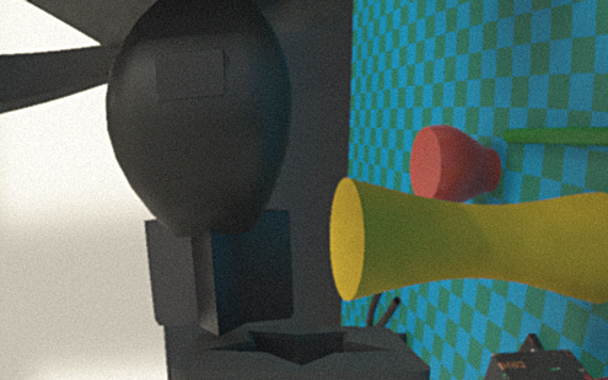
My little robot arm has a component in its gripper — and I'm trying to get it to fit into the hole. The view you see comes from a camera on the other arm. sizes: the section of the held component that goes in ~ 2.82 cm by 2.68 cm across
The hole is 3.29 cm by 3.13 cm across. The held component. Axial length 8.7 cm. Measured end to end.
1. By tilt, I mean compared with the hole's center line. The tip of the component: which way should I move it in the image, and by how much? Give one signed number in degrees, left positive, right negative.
3°
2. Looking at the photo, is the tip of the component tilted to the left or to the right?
To the right.
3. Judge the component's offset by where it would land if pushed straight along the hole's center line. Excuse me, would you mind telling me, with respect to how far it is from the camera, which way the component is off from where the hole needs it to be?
Too far from the camera
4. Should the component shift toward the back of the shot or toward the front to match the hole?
Toward the front
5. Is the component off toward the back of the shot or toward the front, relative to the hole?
Toward the back
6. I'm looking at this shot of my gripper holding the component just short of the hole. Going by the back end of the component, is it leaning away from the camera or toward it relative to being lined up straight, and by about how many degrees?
Toward the camera, 8°
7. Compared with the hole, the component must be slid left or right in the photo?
Right
